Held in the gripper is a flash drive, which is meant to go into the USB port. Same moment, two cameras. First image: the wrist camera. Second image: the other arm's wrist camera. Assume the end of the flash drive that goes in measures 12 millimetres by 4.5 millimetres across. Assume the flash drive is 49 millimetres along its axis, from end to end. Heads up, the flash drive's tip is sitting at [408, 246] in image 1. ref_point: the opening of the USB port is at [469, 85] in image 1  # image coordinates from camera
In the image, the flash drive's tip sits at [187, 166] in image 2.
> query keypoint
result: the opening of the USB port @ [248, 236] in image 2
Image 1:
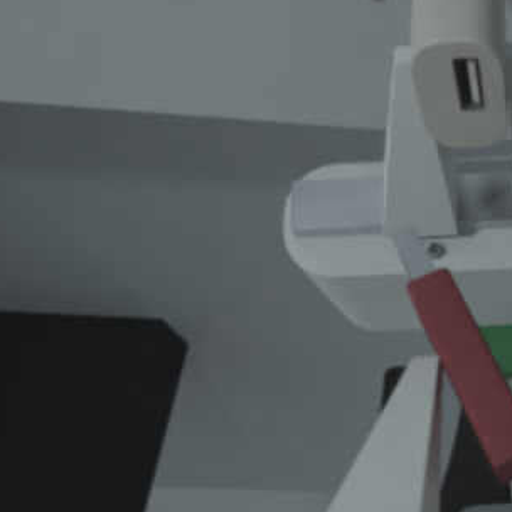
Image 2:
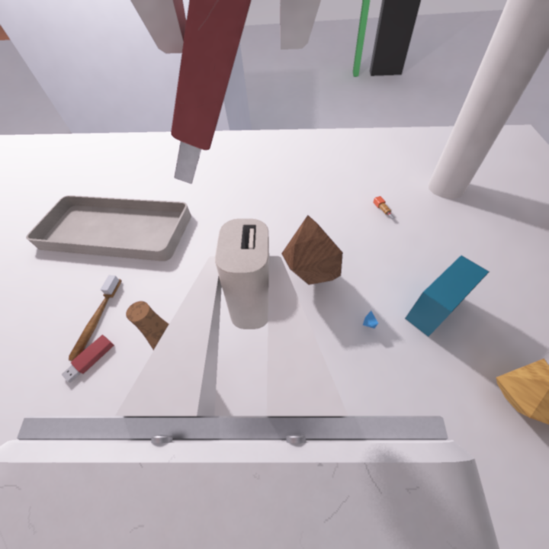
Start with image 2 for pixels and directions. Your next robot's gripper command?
Swing the flash drive's back end 22.7 degrees to the left and 9.4 degrees further from the camera, pivoting on its tip. Shift the flash drive 14.3 mm to the right and 4.3 mm further from the camera. Then push it straight in.
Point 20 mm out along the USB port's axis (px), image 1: [469, 161]
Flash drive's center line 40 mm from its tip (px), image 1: [496, 421]
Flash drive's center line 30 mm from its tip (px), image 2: [216, 32]
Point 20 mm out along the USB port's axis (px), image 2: [244, 191]
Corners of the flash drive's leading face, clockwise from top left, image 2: [183, 149], [200, 156], [191, 185], [173, 178]
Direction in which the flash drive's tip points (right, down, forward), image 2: [-0.41, 0.49, 0.77]
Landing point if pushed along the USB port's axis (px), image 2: [211, 251]
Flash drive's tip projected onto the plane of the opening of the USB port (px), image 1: [413, 117]
